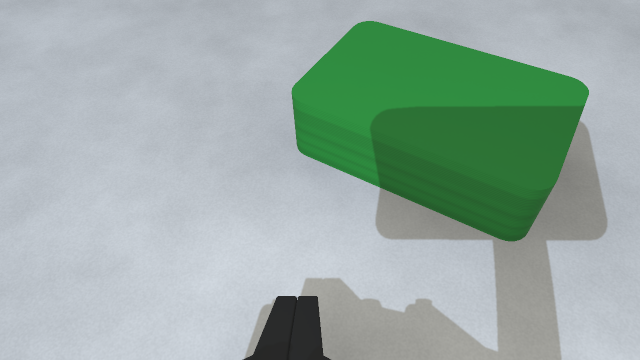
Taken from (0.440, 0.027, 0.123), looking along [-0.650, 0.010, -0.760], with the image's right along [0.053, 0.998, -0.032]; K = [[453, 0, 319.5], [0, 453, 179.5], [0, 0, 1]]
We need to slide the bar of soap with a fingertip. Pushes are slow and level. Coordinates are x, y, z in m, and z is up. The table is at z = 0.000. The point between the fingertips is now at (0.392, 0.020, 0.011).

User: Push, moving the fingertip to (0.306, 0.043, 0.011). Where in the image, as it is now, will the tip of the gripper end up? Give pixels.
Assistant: (352, 100)

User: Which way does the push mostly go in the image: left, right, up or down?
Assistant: up

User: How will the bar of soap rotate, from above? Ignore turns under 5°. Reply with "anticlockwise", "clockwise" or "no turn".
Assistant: clockwise

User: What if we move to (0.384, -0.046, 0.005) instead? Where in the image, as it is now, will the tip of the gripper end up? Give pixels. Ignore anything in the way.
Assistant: (61, 319)

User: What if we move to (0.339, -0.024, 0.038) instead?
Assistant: (134, 117)

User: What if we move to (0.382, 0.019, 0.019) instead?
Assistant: (290, 272)

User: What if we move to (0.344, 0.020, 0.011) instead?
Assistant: (294, 181)

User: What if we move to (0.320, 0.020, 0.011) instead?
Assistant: (293, 130)

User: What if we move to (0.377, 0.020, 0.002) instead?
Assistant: (299, 288)
